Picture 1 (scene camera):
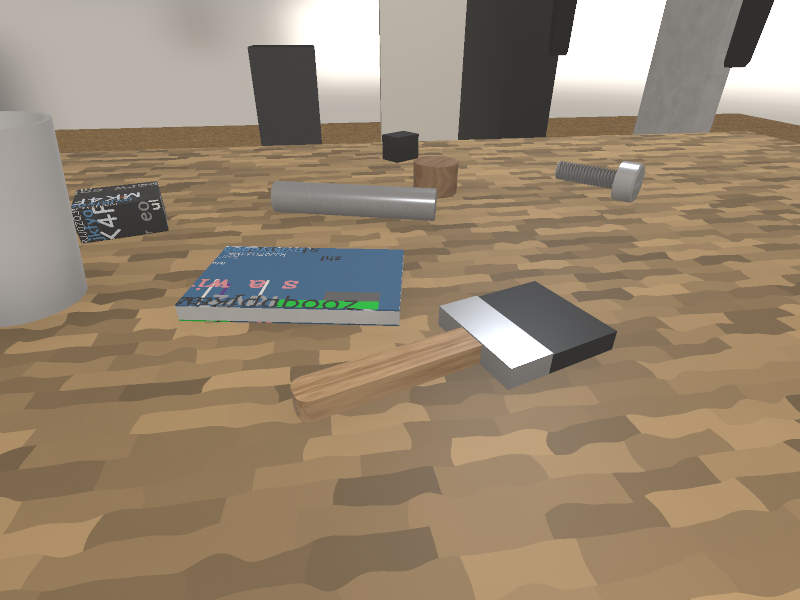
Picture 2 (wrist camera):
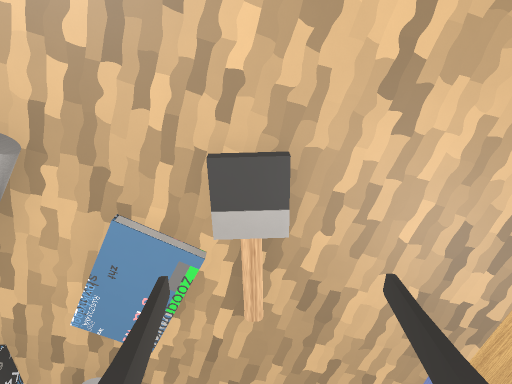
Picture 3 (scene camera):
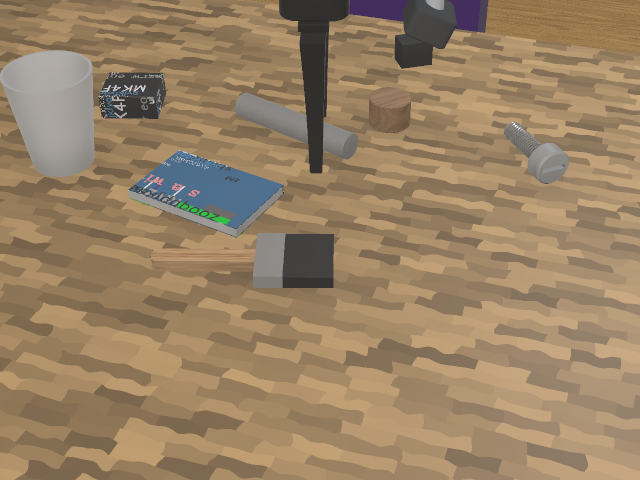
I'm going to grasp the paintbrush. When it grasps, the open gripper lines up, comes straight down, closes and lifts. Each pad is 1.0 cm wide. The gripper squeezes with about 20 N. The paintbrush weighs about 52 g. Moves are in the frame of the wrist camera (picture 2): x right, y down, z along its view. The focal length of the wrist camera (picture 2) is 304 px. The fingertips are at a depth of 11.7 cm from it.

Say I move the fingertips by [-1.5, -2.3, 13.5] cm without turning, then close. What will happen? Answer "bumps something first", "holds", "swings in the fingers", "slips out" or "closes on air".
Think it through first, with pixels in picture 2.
Open fingertips: [197, 207] and [297, 206]
Their height above the table: 0.5 cm
Way in: clear.
The fingers overlap it by 0.8 cm from their tips.
Width at the pads: 6.3 cm
Once gripped, the pads press on it head-on.
Weight: about 52 g
Center of mass: [251, 226], 1.8 cm horizontally from the middle of where it's gripped
The pads can hold that.
Answer: holds

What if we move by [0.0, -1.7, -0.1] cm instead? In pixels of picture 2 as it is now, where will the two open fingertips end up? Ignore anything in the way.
[168, 240] and [385, 238]

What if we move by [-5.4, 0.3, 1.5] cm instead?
[54, 280] and [246, 278]

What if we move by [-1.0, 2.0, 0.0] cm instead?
[143, 336] and [359, 333]

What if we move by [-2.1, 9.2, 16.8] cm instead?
[197, 328] and [286, 327]

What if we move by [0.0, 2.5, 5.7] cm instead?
[197, 296] and [342, 295]

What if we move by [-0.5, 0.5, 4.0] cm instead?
[180, 270] and [342, 269]
